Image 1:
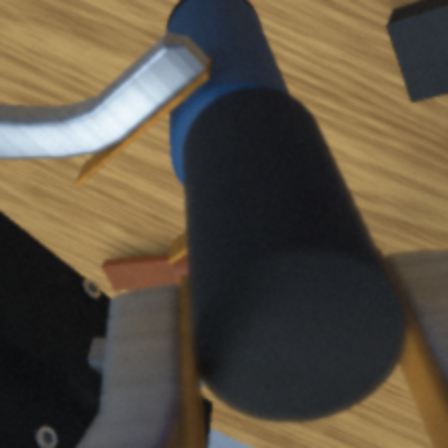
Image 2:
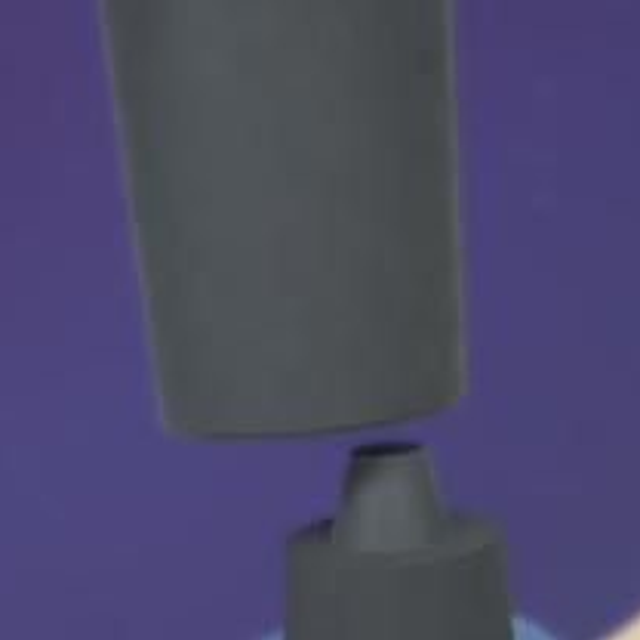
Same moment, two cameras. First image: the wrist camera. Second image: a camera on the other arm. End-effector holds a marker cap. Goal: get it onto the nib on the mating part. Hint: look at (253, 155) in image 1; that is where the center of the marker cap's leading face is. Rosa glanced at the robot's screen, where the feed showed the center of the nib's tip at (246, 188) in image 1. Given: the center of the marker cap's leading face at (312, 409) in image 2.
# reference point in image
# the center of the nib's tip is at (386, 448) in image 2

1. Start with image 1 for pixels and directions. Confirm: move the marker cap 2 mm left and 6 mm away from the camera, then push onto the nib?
Yes. It's already straight, so go ahead.
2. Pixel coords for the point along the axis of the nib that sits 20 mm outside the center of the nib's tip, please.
(263, 265)
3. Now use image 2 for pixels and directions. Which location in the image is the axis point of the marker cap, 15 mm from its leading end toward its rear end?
(286, 130)
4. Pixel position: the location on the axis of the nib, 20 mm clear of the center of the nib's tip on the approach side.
(364, 48)
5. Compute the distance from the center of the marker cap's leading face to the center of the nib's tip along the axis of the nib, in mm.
2
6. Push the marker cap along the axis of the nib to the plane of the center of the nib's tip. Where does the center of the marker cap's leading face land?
(315, 441)
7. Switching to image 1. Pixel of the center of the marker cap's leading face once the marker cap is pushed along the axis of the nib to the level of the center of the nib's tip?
(251, 149)
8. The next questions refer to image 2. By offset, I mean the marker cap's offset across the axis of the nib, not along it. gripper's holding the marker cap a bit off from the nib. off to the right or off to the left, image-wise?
to the left
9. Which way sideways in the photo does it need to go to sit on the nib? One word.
right
